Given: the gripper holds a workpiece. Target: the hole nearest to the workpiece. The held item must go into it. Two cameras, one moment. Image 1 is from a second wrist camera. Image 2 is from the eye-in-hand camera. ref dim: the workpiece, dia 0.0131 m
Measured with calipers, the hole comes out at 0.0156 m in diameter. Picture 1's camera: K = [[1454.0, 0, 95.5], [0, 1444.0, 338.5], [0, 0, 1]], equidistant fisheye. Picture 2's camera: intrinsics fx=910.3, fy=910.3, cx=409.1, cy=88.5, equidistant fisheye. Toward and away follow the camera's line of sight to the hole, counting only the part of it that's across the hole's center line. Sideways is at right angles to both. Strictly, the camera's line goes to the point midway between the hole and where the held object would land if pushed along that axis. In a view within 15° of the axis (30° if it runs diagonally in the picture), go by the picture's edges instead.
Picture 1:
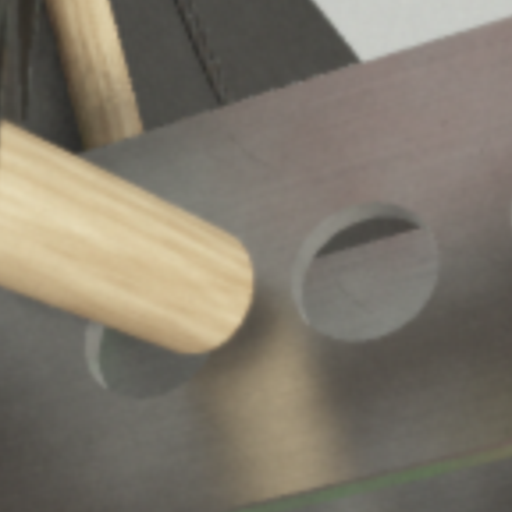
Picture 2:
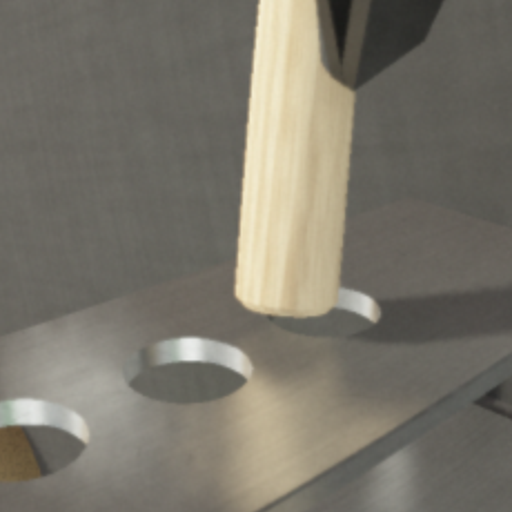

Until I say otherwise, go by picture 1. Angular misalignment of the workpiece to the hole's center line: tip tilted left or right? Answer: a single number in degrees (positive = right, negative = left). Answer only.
14

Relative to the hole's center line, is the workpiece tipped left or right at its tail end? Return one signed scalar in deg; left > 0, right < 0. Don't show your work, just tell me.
14
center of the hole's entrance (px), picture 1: [151, 329]
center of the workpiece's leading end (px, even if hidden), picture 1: [204, 293]
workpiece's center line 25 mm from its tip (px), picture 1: [45, 223]
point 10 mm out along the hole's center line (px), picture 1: [109, 289]
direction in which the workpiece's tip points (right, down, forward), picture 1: [0.62, 0.22, 0.75]
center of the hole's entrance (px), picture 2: [323, 310]
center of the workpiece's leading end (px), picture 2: [286, 306]
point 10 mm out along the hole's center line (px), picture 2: [324, 242]
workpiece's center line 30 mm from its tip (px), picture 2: [305, 73]
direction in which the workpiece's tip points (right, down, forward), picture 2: [-0.09, 1.00, -0.03]
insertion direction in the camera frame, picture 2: [-0.05, 0.98, 0.22]
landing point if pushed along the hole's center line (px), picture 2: [286, 329]
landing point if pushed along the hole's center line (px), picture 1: [216, 307]

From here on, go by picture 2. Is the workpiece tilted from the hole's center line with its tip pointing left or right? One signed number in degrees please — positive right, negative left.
-4

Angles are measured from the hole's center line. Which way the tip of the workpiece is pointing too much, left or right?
It points too much to the left.
